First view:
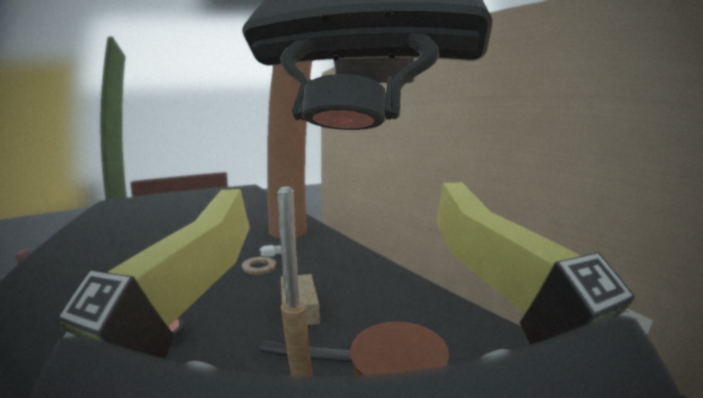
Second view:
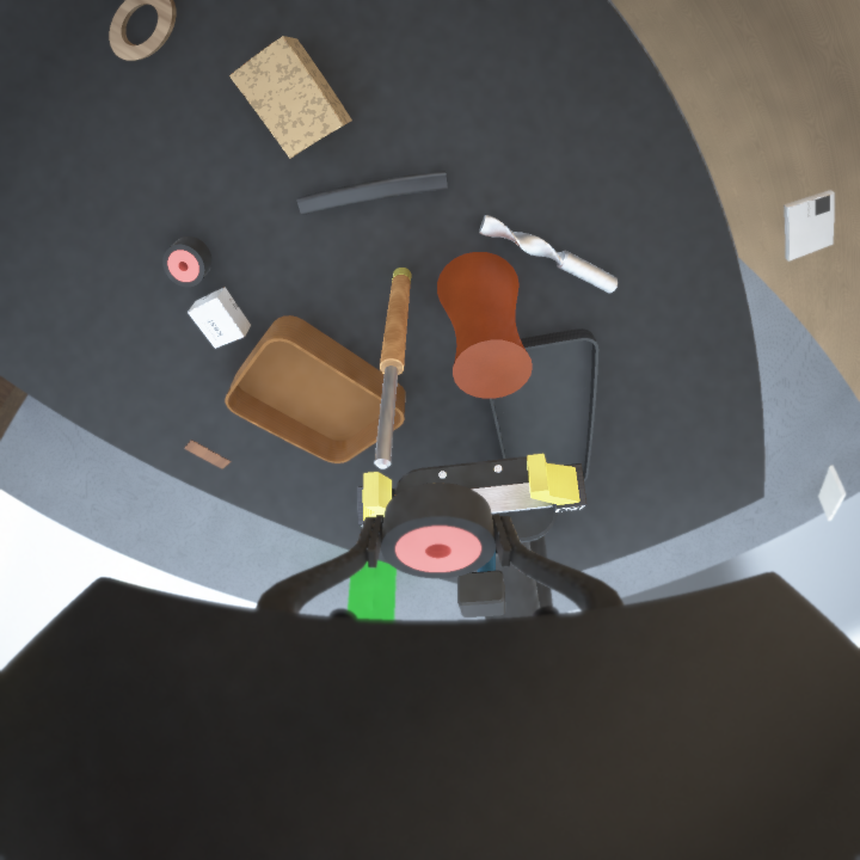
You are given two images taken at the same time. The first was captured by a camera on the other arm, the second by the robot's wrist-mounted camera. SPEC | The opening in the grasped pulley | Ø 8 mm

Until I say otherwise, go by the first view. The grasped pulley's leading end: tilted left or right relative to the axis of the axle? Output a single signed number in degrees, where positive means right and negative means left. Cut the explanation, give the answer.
-4
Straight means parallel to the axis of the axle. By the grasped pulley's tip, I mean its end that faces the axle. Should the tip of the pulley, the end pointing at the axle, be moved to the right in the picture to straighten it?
Yes
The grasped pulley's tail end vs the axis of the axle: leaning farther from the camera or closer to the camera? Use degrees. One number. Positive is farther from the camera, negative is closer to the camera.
12
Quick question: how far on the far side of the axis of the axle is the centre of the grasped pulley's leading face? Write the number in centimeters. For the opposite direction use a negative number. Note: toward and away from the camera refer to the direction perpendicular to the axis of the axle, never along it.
0.46
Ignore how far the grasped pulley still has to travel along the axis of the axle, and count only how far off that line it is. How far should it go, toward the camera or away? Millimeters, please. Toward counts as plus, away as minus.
+4.6 mm
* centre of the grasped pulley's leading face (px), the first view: (343, 120)
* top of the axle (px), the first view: (285, 187)
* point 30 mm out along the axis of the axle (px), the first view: (284, 113)
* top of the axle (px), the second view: (382, 466)
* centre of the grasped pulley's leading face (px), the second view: (437, 517)
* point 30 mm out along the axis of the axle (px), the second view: (376, 537)
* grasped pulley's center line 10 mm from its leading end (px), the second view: (438, 542)
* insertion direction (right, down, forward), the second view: [0.00, -0.79, 0.62]
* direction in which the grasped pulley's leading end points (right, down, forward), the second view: [0.00, -0.63, 0.78]
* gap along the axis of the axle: 2.74 cm
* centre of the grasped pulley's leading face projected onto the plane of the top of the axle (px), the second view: (437, 448)
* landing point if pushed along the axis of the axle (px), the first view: (342, 184)
